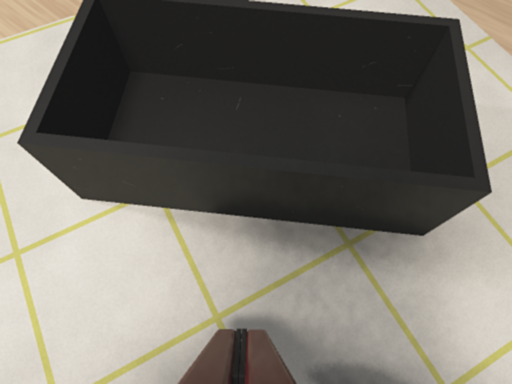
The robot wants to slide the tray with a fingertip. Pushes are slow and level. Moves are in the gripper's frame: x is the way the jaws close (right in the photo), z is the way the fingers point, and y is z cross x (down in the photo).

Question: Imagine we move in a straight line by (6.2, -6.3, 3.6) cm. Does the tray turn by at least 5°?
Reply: Yes.

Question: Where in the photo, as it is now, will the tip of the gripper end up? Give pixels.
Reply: (405, 135)

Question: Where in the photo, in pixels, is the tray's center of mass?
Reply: (259, 121)

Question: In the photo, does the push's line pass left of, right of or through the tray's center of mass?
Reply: Right of it

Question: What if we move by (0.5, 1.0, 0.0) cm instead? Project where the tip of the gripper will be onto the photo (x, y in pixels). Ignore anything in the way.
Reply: (256, 369)

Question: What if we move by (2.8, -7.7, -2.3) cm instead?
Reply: (375, 49)
